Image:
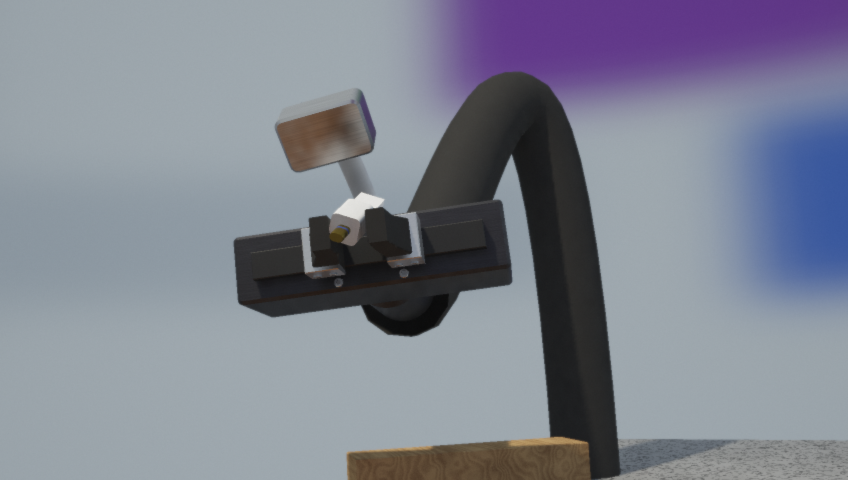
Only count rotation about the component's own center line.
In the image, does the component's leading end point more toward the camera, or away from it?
toward
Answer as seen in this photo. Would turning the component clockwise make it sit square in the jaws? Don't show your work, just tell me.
no
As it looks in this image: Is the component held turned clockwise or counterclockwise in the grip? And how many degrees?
23° clockwise
